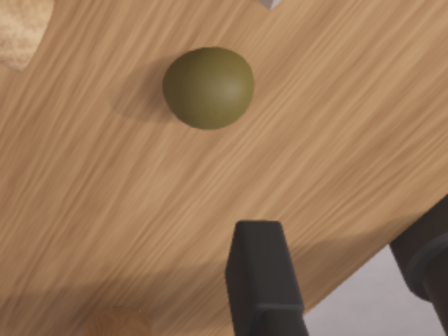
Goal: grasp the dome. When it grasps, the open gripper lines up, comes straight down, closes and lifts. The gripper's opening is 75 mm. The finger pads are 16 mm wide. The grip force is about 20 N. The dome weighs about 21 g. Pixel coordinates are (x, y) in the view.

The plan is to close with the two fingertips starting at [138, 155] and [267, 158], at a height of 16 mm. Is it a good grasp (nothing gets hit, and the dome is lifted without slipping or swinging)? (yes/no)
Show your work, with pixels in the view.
Way in: clear.
Between the pads: nothing. They close 13 mm to the side of it.
Answer: no
